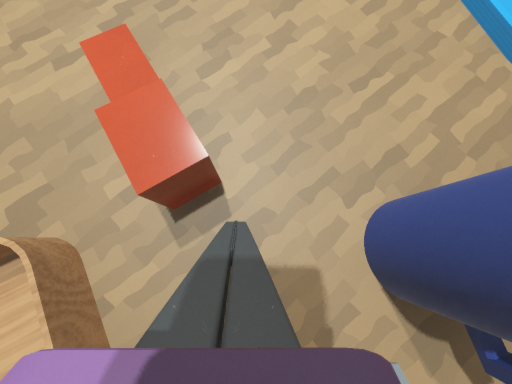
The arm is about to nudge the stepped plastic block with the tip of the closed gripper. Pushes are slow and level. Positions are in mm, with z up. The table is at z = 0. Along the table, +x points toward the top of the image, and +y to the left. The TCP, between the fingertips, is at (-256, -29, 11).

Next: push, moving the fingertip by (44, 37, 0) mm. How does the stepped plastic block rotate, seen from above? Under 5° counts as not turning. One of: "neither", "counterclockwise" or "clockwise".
neither

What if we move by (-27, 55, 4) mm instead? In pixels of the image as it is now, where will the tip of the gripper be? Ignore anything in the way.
(142, 273)

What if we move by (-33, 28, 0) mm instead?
(188, 283)

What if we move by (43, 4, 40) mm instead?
(224, 134)

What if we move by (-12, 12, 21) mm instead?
(209, 248)
